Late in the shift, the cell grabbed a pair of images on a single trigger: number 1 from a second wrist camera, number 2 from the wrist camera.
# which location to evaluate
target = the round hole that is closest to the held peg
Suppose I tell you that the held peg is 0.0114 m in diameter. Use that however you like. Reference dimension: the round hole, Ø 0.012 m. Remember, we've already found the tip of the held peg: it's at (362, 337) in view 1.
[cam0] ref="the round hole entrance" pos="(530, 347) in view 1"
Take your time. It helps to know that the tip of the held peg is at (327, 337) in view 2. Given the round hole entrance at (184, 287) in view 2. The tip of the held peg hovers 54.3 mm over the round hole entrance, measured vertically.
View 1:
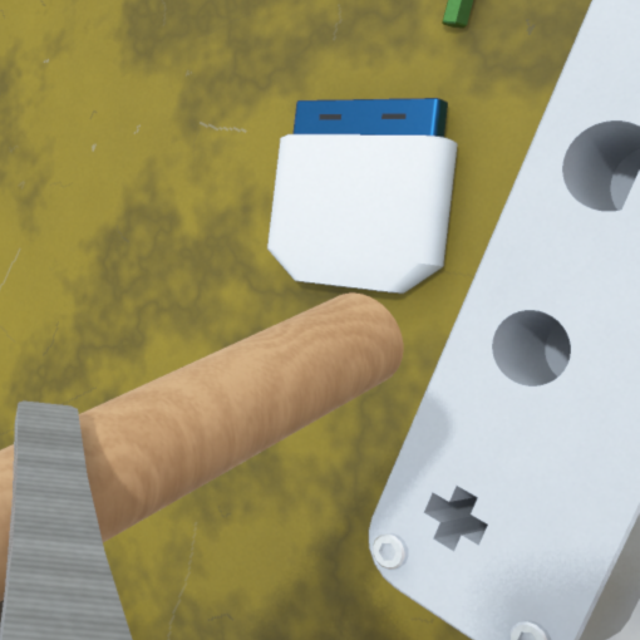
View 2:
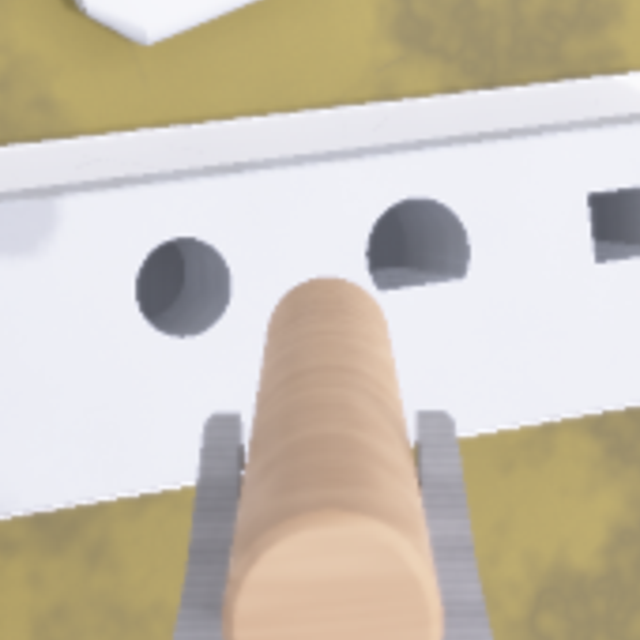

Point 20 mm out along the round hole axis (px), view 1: (477, 344)
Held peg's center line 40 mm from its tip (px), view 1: (139, 451)
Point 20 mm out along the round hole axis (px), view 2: (228, 302)
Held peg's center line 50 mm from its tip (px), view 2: (329, 483)
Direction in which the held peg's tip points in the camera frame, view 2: [0.01, 0.03, 1.00]
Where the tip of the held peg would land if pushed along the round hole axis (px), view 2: (183, 289)
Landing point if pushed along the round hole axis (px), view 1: (531, 349)
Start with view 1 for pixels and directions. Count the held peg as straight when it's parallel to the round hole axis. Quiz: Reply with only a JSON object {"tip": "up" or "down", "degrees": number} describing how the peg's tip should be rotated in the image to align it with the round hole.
{"tip": "down", "degrees": 18}
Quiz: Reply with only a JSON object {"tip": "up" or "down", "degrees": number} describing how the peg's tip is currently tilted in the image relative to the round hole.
{"tip": "up", "degrees": 18}
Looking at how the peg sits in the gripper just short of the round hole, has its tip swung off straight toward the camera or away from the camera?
Its tip has swung 4° toward the camera.
